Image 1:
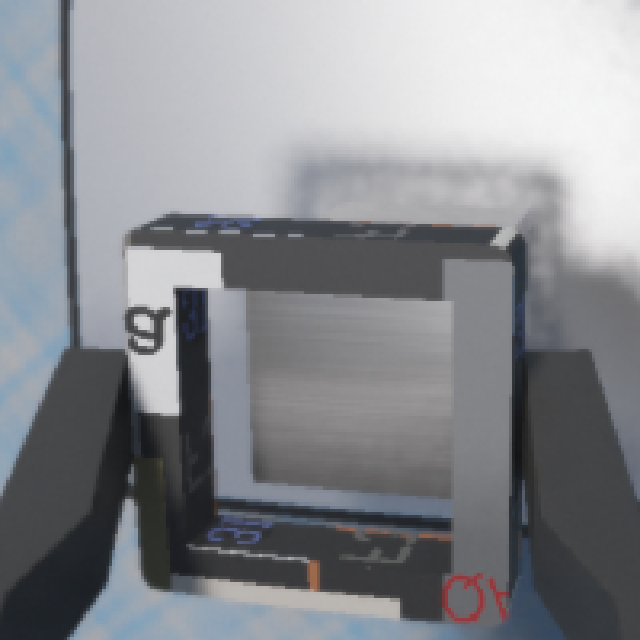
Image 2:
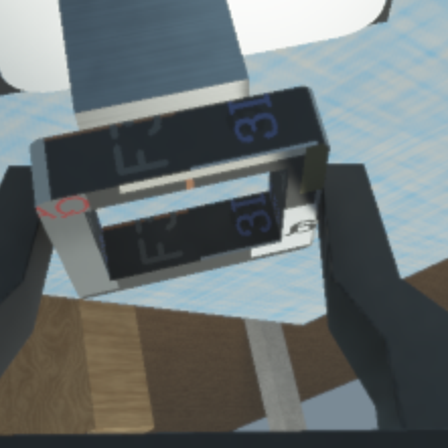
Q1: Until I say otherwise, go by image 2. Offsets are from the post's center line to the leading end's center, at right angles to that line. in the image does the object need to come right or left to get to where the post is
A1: left
